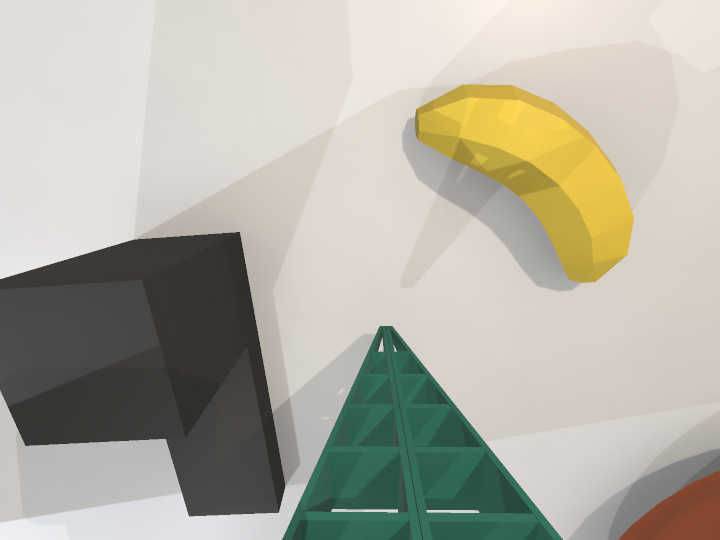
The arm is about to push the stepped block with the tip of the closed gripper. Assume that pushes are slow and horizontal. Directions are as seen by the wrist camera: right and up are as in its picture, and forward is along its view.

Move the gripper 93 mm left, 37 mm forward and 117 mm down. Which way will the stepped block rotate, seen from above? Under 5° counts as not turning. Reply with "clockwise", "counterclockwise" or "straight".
clockwise
